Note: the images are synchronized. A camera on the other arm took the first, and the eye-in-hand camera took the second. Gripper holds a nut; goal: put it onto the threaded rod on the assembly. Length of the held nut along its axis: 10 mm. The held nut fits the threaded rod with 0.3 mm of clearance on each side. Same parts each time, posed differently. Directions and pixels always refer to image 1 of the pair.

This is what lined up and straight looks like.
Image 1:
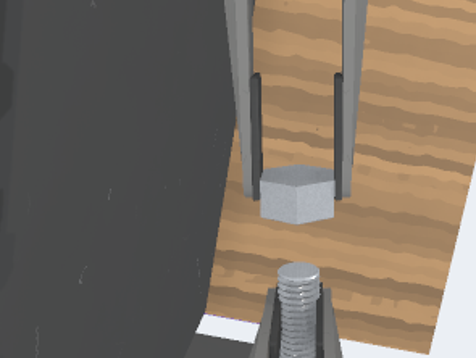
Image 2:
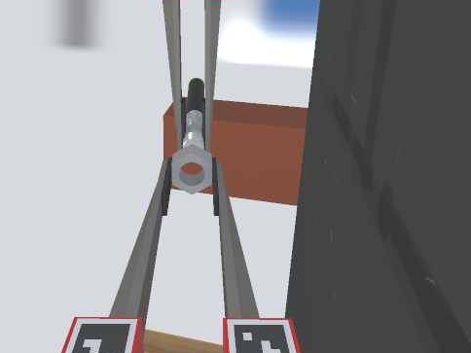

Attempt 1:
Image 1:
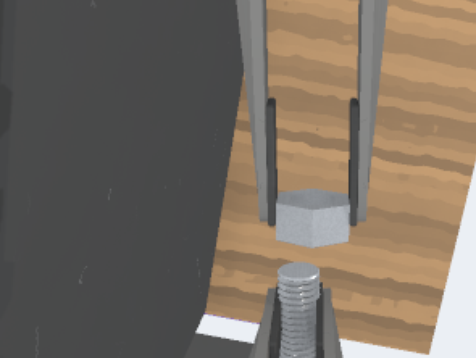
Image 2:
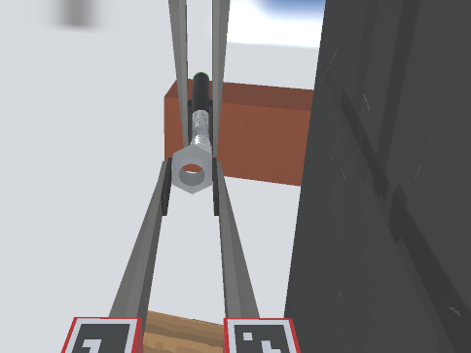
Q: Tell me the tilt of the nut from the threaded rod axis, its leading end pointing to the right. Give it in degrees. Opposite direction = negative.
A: -1
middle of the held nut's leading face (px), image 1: (312, 234)
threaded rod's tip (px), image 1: (298, 269)

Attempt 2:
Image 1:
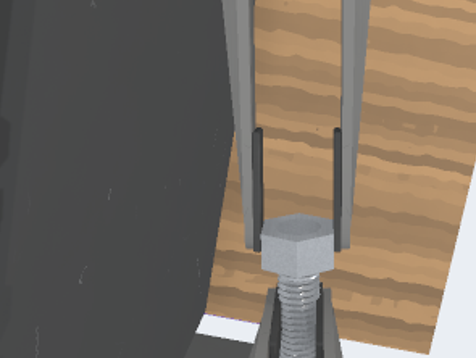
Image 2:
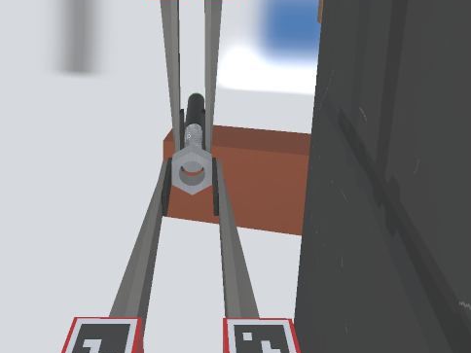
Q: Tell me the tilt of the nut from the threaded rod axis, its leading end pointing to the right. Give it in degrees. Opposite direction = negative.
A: 0
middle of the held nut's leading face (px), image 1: (298, 261)
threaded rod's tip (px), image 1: (298, 269)

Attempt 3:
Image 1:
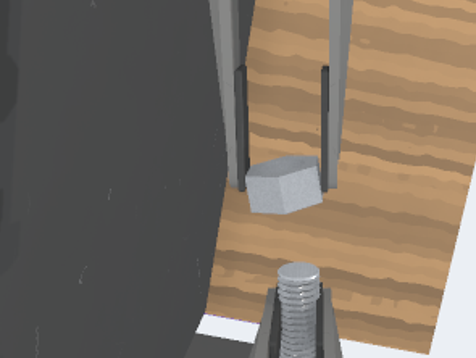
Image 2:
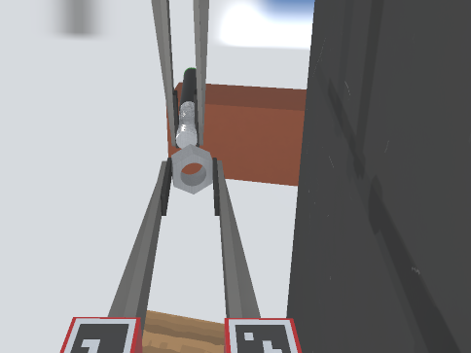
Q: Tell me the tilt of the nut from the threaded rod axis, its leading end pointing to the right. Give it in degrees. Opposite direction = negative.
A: 9
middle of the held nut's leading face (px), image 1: (288, 201)
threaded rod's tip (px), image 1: (298, 269)

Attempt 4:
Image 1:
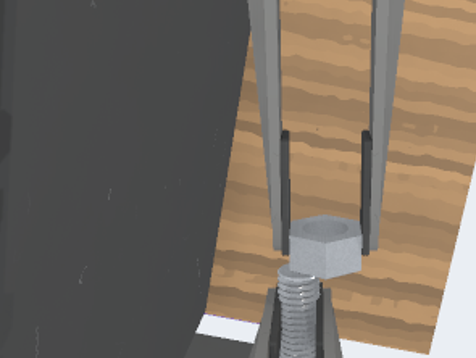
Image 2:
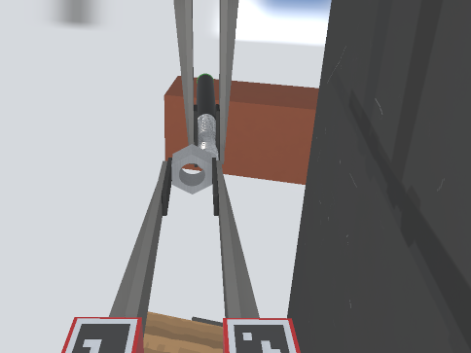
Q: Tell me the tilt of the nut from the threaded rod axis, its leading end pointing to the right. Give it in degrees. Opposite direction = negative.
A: 0
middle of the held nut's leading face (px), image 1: (325, 262)
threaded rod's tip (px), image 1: (298, 269)

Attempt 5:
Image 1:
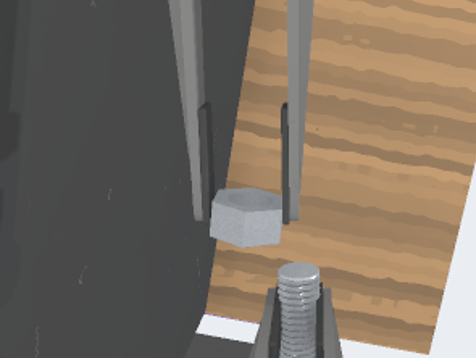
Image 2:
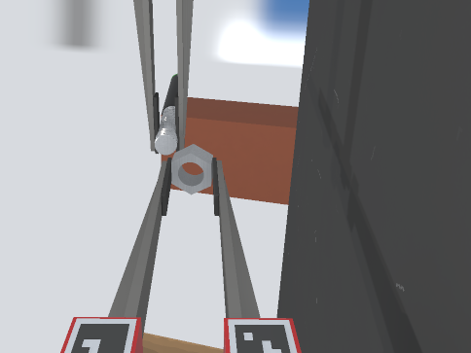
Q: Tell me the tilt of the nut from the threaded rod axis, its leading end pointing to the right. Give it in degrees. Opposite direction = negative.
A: -7
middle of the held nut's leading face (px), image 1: (246, 233)
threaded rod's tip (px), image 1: (298, 269)
